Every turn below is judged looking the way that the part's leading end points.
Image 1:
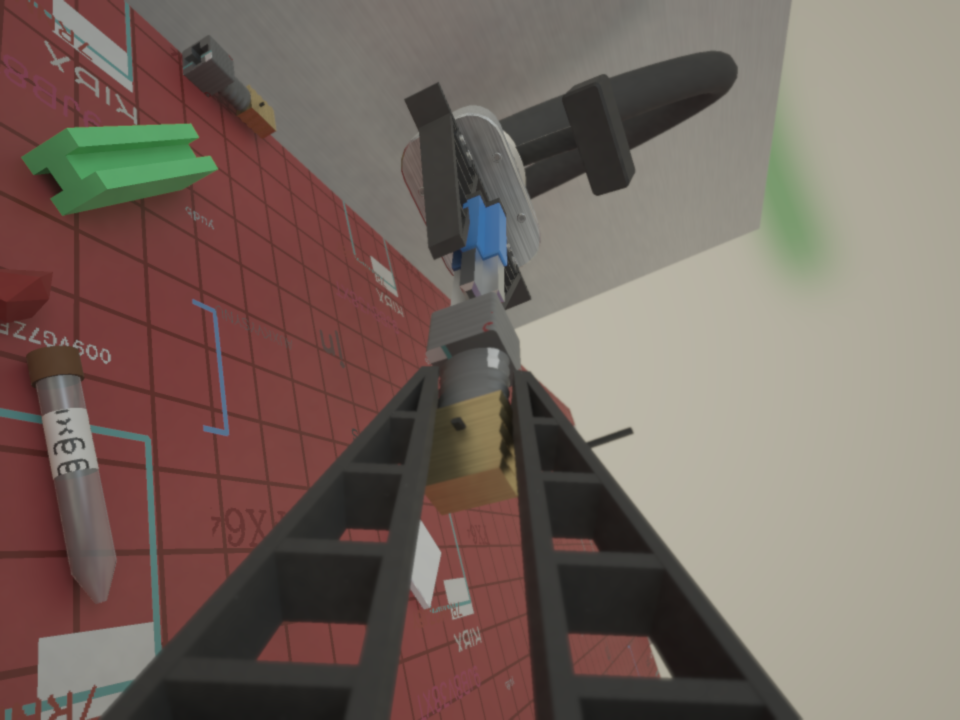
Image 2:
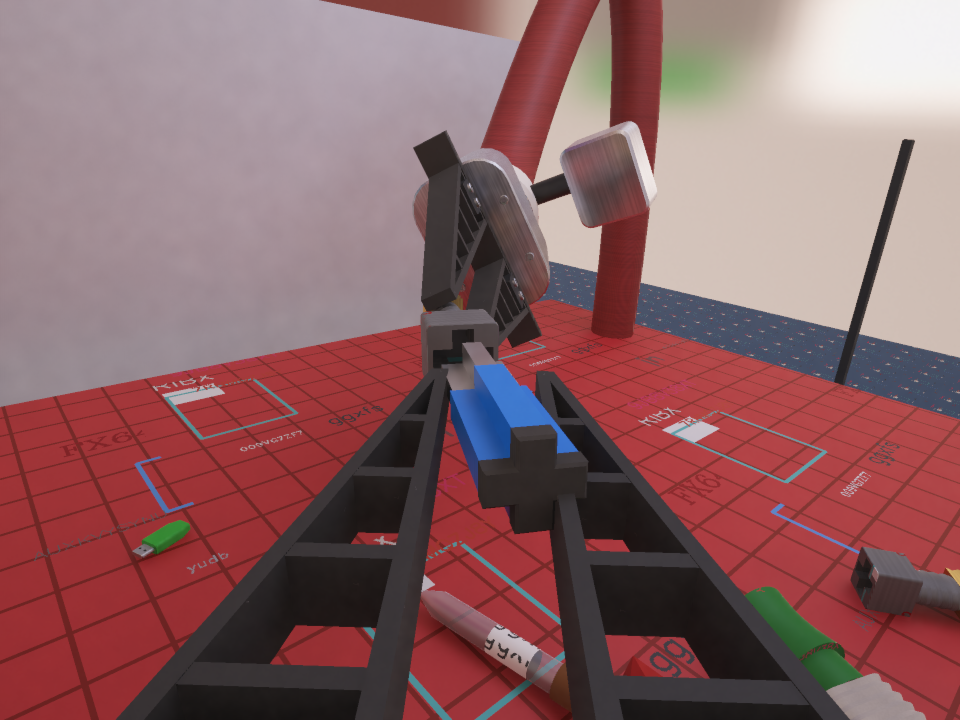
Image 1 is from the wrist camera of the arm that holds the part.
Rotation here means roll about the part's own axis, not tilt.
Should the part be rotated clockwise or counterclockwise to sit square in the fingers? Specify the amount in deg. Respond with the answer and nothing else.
26 deg clockwise
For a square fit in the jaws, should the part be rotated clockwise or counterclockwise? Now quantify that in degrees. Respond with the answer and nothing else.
26 deg clockwise
